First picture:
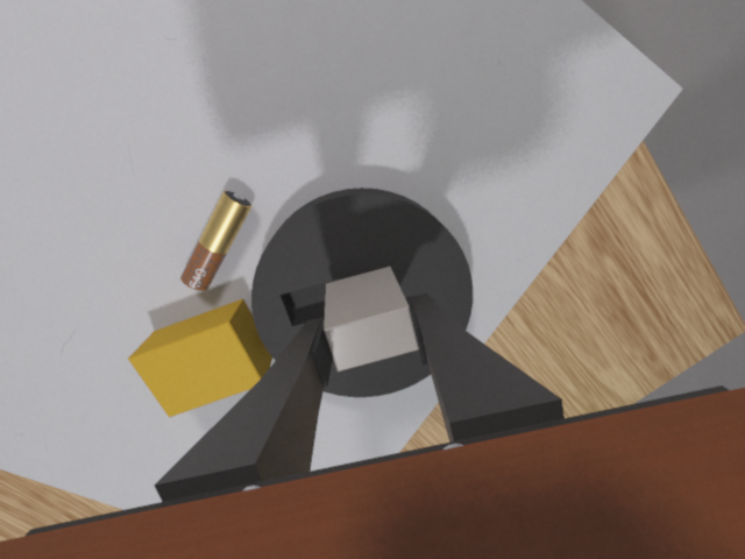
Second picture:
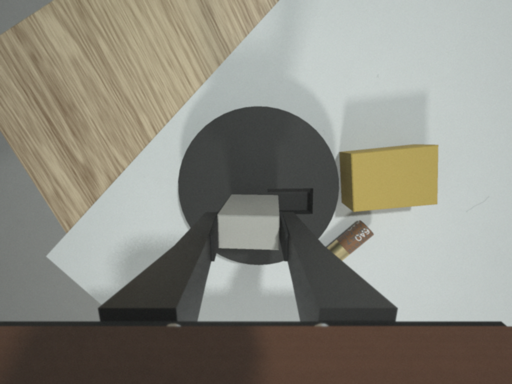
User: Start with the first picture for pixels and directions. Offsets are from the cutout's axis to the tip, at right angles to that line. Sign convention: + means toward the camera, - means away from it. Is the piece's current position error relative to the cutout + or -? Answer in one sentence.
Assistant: The error is +.
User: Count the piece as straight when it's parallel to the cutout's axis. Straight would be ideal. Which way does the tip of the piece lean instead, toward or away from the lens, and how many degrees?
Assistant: Away from the lens, 2°
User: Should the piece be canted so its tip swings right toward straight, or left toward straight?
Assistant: Right
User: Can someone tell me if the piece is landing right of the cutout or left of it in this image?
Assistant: It's landing right of it.
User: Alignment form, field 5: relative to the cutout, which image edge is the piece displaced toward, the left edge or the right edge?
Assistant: Right edge
